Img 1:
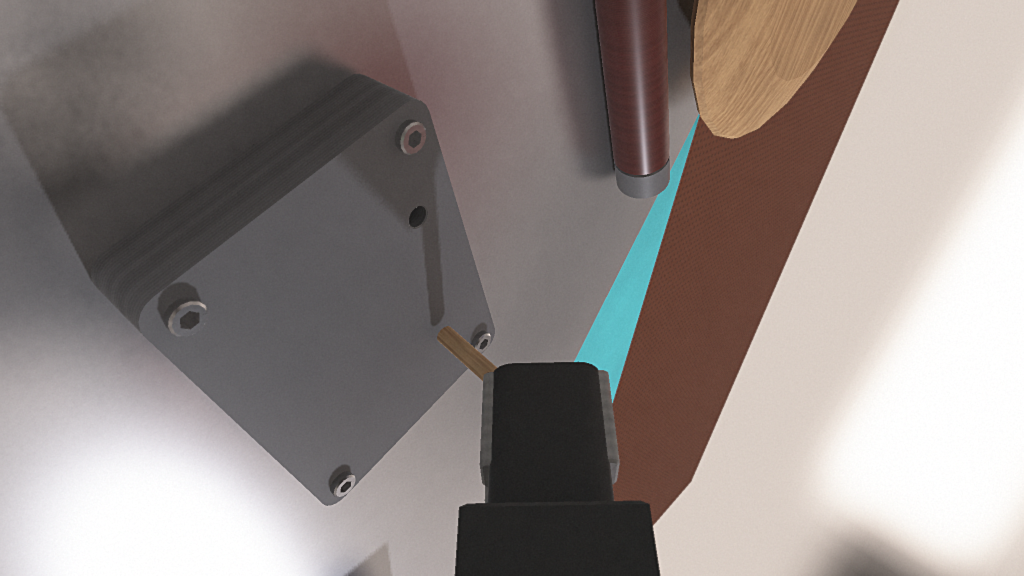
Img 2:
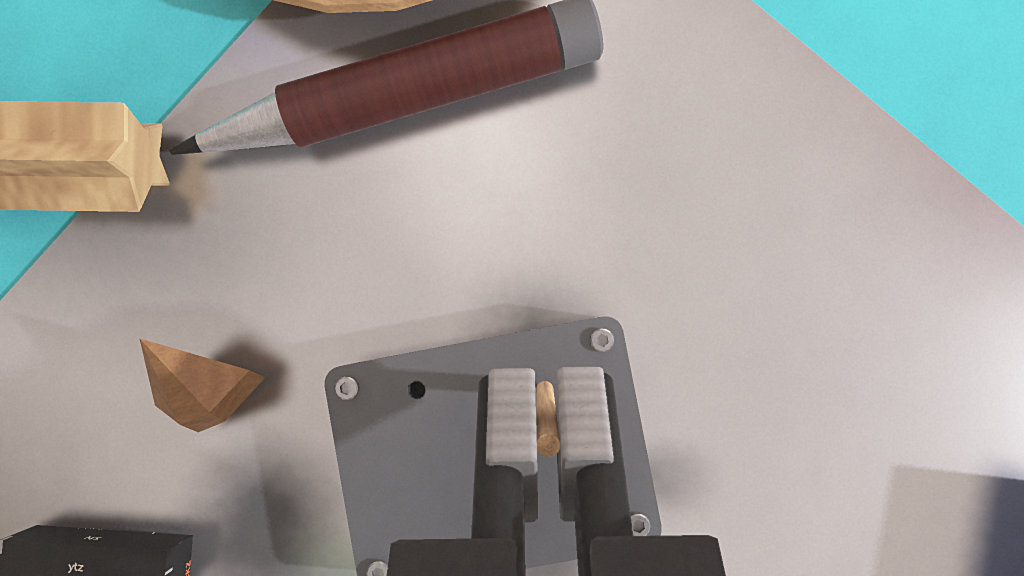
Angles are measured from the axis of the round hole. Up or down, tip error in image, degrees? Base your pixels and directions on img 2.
Up 6.5°

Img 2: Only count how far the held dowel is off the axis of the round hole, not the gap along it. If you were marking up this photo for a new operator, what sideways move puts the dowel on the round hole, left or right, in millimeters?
Left, 30.7 mm

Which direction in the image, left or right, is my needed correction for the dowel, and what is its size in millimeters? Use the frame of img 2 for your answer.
Left, 30.7 mm

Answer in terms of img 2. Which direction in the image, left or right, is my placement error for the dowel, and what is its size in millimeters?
Right, 30.7 mm
